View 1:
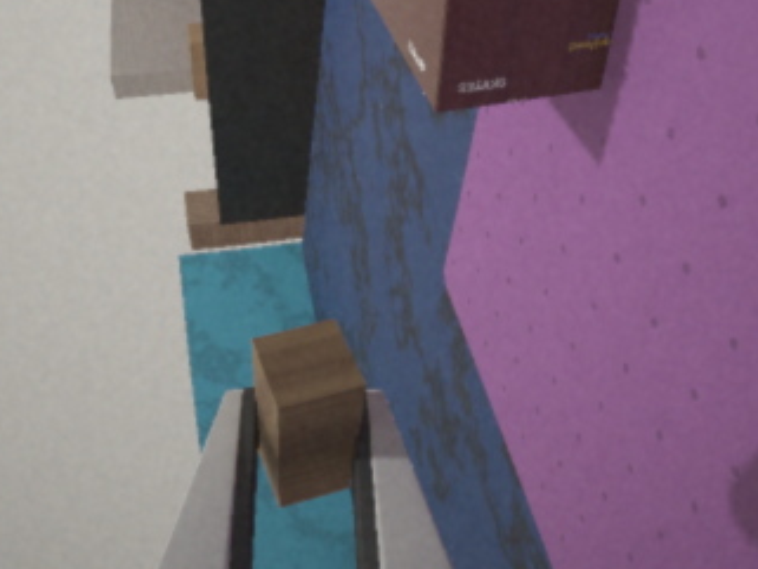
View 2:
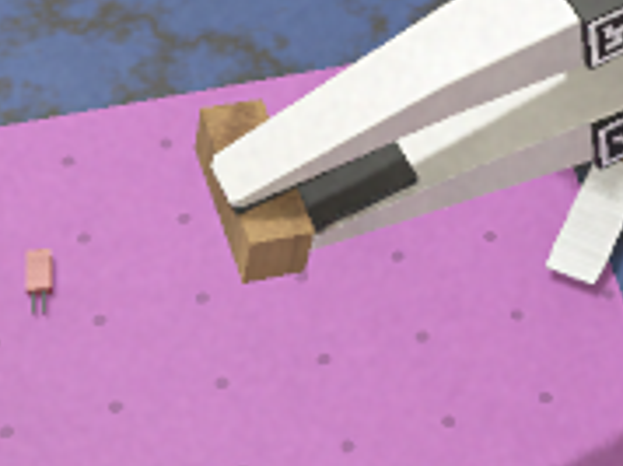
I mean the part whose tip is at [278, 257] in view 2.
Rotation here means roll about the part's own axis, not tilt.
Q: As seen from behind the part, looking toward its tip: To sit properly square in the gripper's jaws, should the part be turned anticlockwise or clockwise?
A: clockwise

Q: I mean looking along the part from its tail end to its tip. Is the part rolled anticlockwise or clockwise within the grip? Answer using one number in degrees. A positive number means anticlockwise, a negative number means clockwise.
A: 19

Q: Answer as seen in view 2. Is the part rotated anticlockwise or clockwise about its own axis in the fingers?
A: clockwise
